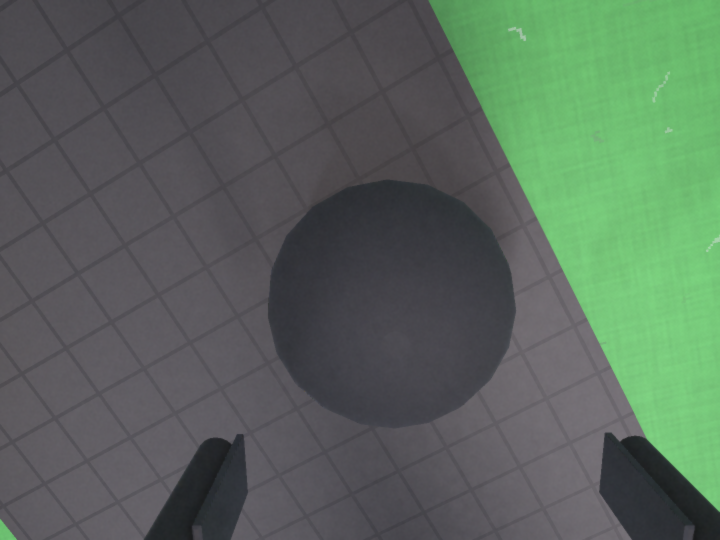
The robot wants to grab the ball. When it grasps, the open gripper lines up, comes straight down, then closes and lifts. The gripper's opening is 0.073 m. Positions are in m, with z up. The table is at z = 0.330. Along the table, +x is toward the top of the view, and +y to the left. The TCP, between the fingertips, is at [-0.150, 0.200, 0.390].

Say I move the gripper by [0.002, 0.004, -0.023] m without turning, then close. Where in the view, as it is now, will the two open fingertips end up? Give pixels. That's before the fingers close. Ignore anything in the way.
[250, 402] and [541, 400]

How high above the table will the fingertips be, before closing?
0.037 m

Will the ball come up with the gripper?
No.

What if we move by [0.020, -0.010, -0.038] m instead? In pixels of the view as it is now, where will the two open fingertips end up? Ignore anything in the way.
[313, 317] and [582, 315]

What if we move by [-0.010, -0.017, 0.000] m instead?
[327, 507] and [677, 507]
